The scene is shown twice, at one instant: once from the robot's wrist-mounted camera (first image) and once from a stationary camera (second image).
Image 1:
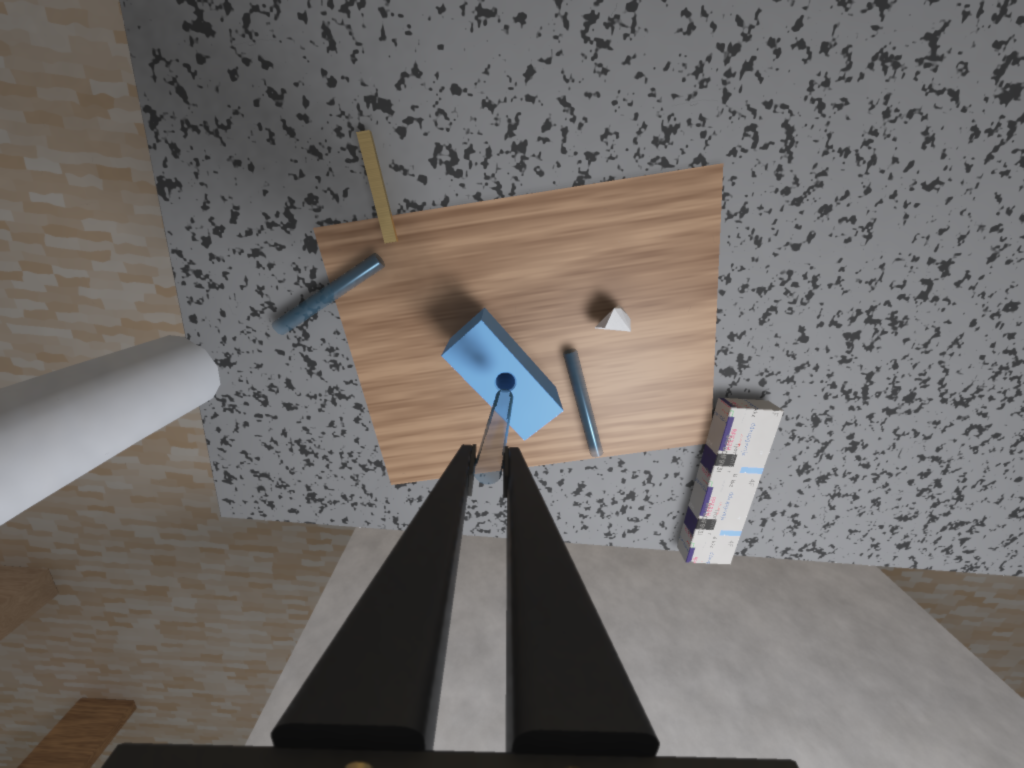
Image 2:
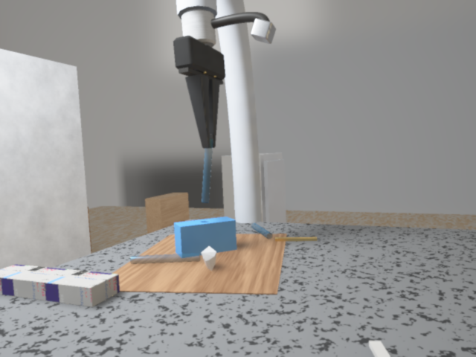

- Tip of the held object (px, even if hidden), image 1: (504, 397)
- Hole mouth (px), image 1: (505, 382)
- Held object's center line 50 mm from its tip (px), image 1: (497, 426)
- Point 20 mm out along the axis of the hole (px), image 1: (505, 392)
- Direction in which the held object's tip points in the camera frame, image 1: [0.05, -0.27, 0.96]
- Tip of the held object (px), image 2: (205, 202)
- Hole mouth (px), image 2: (205, 221)
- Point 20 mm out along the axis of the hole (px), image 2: (204, 208)
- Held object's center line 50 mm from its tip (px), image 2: (207, 170)
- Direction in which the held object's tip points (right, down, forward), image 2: [-0.07, 1.00, 0.06]
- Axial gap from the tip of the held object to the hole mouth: 29 mm
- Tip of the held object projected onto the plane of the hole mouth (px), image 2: (206, 221)
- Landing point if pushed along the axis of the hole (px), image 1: (504, 380)
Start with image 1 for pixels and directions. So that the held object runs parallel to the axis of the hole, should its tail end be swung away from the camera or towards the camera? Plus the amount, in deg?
Away, 6 deg
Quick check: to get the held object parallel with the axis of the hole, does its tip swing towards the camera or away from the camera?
Towards
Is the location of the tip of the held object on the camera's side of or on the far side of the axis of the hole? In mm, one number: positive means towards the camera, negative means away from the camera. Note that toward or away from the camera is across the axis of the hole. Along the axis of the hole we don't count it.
1
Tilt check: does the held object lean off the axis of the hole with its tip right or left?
Right
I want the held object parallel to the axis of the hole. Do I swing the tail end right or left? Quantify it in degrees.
Right, 4 deg
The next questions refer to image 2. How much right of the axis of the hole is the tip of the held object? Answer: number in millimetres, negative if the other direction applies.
1
